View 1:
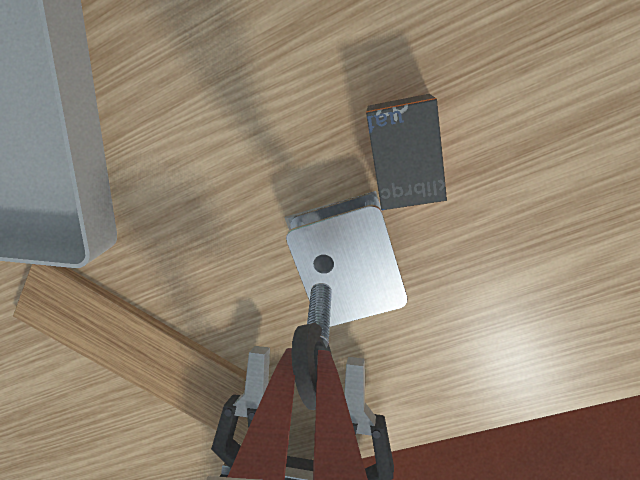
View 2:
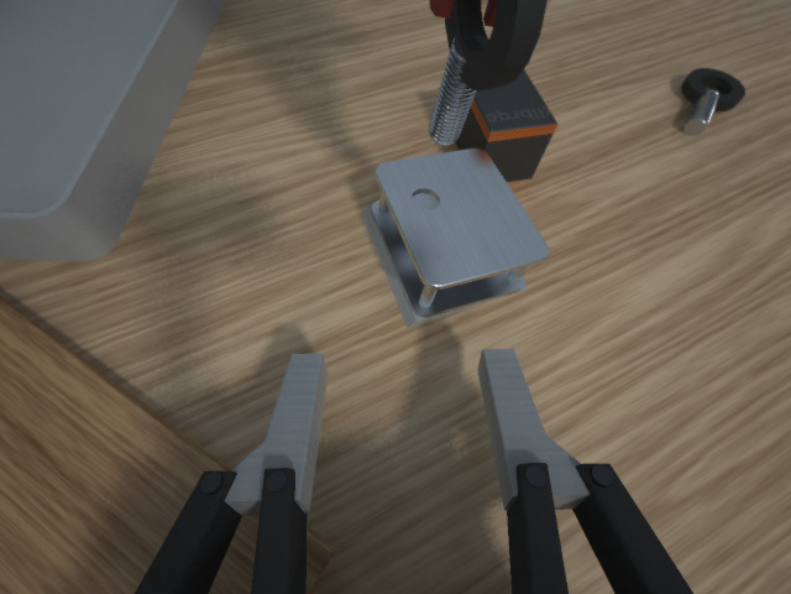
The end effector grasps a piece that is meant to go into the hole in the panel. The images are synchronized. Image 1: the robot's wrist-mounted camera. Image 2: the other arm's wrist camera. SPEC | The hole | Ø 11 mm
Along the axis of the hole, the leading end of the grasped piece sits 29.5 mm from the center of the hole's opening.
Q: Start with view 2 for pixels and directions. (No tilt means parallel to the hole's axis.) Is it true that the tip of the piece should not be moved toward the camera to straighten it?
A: No
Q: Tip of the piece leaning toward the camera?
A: No
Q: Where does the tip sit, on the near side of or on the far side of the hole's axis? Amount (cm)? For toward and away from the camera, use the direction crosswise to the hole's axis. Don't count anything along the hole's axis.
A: 0.00 cm
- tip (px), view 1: (321, 290)
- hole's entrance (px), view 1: (323, 264)
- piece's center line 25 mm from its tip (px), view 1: (317, 332)
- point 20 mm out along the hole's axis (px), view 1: (322, 281)
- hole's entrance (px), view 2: (425, 199)
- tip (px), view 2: (443, 132)
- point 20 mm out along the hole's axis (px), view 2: (437, 156)
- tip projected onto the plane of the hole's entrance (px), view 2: (425, 199)
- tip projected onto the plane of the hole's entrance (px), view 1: (323, 264)
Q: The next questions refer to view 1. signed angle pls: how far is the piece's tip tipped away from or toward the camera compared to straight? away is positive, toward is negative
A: -17°
